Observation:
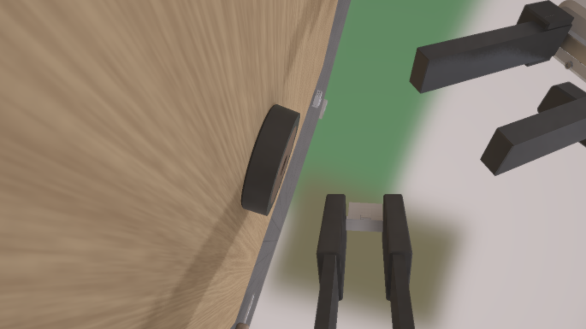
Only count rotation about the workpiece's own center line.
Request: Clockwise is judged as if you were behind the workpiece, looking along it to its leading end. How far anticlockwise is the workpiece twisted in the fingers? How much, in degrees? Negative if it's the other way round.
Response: -3
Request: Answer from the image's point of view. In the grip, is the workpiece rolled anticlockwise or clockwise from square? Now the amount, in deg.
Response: Clockwise, 3 degrees
